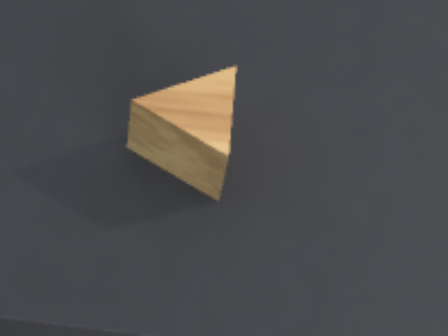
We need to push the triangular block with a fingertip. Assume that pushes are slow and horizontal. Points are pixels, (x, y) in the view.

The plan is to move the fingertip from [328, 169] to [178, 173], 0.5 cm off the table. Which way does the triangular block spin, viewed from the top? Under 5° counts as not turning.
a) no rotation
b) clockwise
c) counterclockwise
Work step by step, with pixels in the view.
In the view, it goes mostly left.
The center of mass is at [194, 131]. Projected to the push's height, it's at [191, 147].
The push's line passes below the center of mass.
Pushing left, below the center of mass, turns it clockwise.
Answer: b
